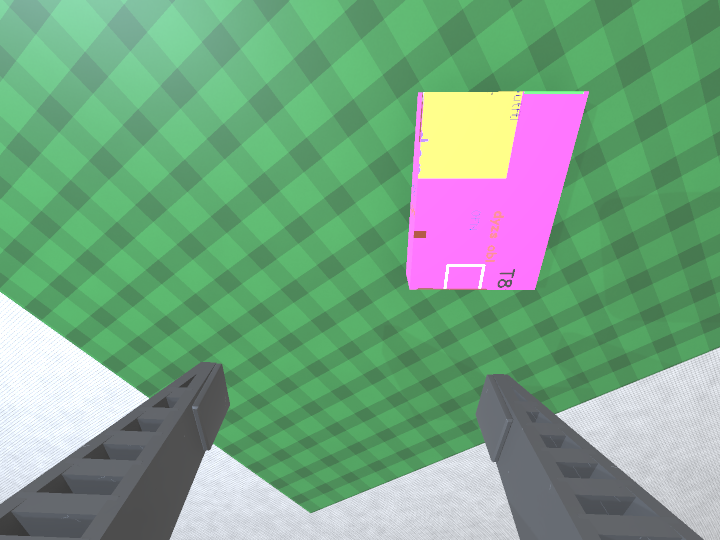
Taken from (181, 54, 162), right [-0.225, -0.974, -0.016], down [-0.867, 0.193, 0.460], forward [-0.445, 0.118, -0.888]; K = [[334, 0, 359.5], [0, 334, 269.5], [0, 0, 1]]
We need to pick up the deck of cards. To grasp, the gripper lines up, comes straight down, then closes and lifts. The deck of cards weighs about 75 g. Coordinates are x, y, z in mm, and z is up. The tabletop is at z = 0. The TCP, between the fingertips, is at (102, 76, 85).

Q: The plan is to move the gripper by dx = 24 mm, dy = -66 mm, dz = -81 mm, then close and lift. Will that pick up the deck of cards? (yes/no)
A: yes
